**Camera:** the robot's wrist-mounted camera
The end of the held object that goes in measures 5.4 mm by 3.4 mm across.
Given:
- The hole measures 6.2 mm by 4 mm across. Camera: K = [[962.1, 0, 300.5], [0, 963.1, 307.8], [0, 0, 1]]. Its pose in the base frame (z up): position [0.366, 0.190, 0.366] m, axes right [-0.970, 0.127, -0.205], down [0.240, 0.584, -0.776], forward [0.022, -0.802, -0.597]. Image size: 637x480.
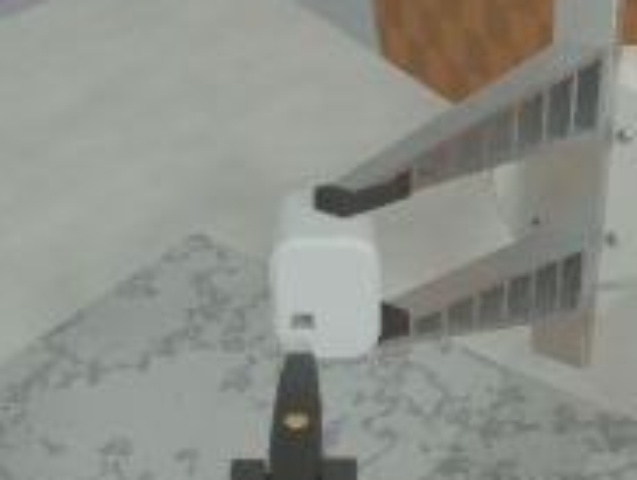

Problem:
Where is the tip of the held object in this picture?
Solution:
(301,342)
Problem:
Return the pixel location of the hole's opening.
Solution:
(302,321)
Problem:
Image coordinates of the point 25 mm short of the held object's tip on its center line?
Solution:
(299,394)
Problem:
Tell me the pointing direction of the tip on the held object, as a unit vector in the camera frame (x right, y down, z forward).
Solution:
[0.02, -0.40, 0.92]
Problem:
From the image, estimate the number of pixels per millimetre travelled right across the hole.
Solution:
4.2
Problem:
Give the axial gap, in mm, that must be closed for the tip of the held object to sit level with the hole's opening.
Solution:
11.6 mm
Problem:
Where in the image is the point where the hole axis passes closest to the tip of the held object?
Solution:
(301,342)
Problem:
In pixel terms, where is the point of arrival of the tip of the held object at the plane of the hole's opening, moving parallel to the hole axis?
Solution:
(302,321)
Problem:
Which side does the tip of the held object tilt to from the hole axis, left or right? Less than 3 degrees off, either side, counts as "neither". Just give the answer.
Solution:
neither
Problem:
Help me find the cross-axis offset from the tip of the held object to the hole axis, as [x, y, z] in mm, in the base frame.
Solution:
[0.0, 0.0, 0.0]
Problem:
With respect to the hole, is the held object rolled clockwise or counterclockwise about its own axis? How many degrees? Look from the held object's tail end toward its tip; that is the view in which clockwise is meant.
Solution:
Can't tell exactly from this view: probably between 18 degrees clockwise and 22 degrees counterclockwise. I'd look again from closer, or from another side.
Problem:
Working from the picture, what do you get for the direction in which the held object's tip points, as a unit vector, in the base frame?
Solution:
[-0.10, -0.96, -0.24]
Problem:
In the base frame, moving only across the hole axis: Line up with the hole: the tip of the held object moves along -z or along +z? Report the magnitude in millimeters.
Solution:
0.0 mm
